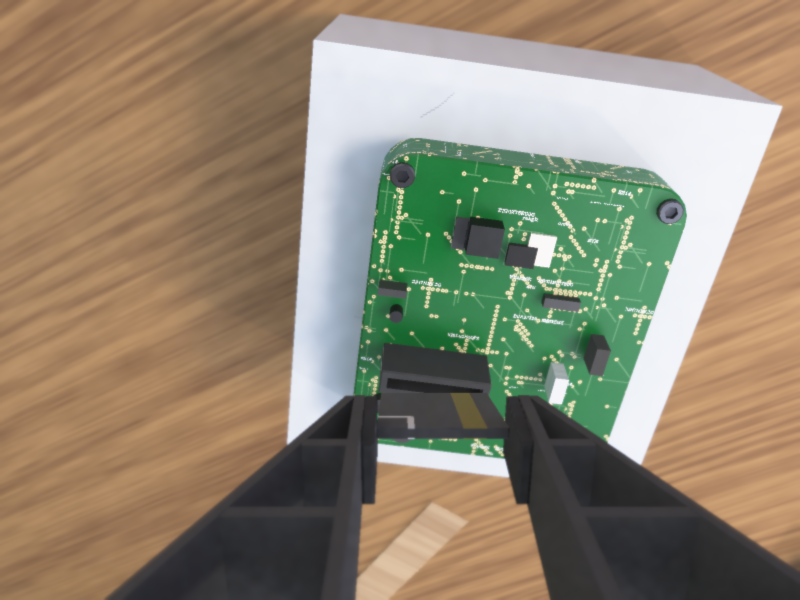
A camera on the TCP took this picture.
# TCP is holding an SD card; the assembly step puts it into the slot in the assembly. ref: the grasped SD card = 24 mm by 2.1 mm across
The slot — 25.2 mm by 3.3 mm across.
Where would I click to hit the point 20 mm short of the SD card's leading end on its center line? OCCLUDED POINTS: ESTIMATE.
[439, 417]

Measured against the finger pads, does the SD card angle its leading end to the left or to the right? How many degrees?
0.0°

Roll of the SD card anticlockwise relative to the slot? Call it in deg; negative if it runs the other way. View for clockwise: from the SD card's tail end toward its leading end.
7.8

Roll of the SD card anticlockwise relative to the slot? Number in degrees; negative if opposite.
7.8

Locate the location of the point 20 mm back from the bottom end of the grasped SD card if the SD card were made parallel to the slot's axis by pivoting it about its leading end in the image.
[435, 457]

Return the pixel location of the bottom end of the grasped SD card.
[434, 397]

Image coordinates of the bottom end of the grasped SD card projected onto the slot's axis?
[436, 438]

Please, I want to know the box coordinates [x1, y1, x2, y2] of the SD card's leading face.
[381, 393, 486, 402]

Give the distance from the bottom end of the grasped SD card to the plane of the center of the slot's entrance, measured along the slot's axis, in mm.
19.9

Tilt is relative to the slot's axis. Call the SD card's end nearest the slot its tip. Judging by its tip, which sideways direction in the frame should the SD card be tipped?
Right

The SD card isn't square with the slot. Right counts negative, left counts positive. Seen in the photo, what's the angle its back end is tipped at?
-2.6°

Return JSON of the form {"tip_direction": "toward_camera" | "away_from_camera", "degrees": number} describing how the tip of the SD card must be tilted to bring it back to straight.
{"tip_direction": "toward_camera", "degrees": 25.0}

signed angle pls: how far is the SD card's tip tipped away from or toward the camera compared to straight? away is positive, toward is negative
+25.0°

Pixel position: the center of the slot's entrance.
[434, 388]

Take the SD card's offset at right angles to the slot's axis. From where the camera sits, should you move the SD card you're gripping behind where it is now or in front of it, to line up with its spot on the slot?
Behind

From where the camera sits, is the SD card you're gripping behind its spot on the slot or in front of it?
In front

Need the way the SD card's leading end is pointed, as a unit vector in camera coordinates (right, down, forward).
[0.00, -0.06, 1.00]
